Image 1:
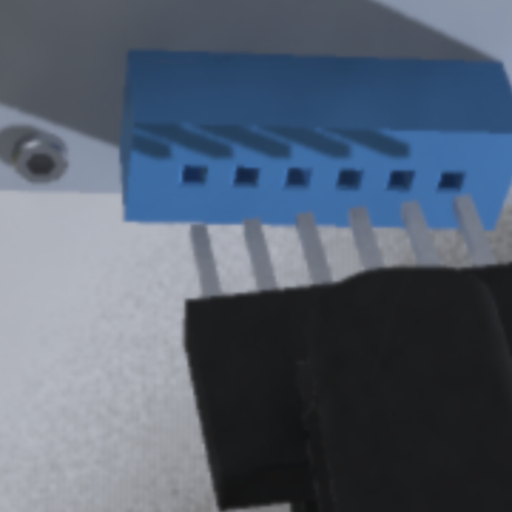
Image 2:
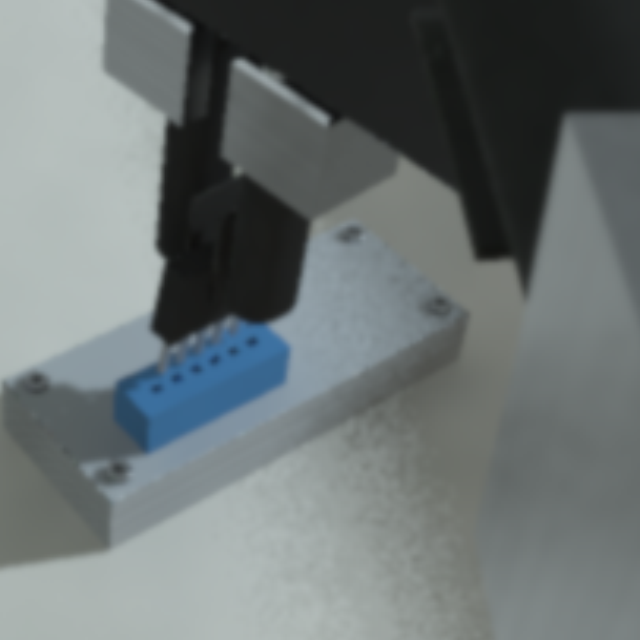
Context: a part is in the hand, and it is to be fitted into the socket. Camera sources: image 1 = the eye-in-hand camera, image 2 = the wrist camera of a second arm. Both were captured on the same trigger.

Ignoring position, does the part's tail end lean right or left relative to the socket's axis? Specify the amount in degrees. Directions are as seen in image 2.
Right, 6.4 degrees
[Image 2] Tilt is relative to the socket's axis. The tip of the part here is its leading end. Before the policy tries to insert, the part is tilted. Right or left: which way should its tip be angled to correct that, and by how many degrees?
Right, 6.4 degrees
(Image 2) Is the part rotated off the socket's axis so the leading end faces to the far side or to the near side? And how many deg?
Near side, 0.6 degrees
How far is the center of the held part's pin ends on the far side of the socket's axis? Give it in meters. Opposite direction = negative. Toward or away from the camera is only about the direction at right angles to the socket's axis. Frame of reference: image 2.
-0.0001
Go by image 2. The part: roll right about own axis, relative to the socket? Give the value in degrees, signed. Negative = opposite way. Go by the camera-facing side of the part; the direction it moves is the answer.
5.5
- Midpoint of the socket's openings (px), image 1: (322, 179)
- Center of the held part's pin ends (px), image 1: (330, 215)
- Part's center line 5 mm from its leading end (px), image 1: (342, 254)
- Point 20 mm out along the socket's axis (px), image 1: (355, 330)
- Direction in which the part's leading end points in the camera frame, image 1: [-0.14, -0.79, 0.60]
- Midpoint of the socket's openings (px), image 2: (204, 364)
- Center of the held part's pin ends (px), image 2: (206, 346)
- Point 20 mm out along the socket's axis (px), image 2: (211, 294)
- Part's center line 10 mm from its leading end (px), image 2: (215, 312)
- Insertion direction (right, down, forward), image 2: [-0.07, 0.69, 0.72]
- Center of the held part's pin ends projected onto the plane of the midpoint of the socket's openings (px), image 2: (204, 364)
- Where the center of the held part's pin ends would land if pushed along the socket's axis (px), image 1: (322, 179)
